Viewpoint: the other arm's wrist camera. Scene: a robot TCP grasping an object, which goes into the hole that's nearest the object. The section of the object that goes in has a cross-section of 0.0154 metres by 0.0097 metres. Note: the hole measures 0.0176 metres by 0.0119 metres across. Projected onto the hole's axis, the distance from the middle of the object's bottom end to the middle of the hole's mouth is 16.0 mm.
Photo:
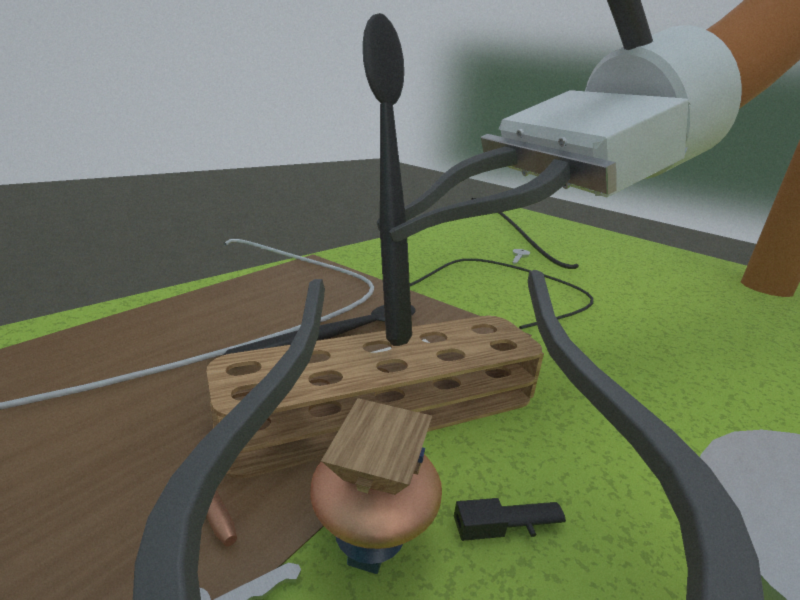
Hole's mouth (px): [392, 365]
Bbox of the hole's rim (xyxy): [376, 358, 407, 372]
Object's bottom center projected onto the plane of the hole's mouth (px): [397, 370]
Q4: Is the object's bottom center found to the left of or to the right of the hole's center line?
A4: Right
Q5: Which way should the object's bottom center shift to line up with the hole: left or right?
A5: Left
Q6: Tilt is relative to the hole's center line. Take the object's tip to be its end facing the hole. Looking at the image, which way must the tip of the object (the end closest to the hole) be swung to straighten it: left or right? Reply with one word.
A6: left
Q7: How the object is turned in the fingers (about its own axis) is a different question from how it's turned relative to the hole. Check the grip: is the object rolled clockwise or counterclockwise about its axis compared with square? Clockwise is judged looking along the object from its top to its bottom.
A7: Counterclockwise
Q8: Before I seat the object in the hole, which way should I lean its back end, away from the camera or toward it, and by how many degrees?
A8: Toward the camera, by 17 degrees.
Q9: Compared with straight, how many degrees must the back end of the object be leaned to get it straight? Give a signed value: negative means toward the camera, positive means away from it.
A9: -17°
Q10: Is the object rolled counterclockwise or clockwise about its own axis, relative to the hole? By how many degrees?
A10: Counterclockwise, 21°
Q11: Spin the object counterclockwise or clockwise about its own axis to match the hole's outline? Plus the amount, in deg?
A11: Clockwise, 21°
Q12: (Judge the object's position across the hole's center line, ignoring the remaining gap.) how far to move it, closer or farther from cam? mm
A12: farther, 3.8 mm
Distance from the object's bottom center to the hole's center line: 4.9 mm
